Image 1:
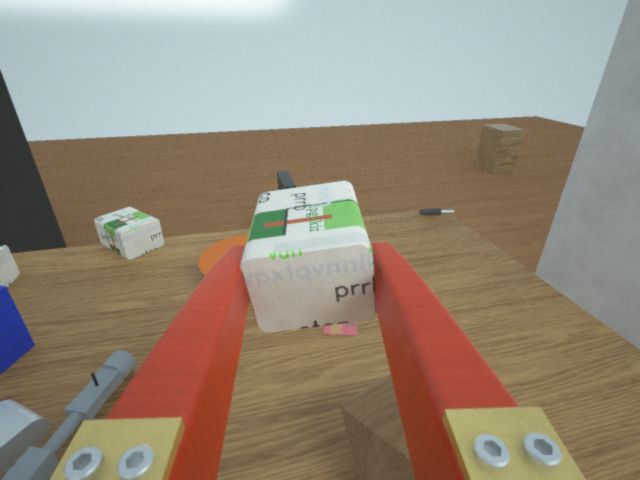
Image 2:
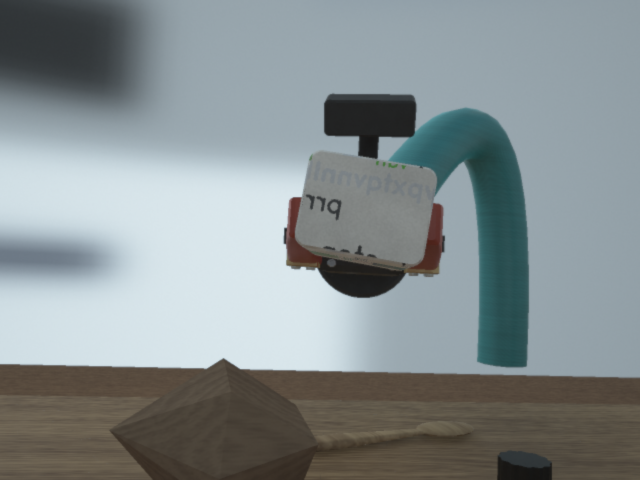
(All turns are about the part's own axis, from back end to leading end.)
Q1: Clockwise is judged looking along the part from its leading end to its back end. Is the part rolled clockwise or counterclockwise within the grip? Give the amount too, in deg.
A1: 7 degrees clockwise
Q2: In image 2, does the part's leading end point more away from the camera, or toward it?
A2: toward
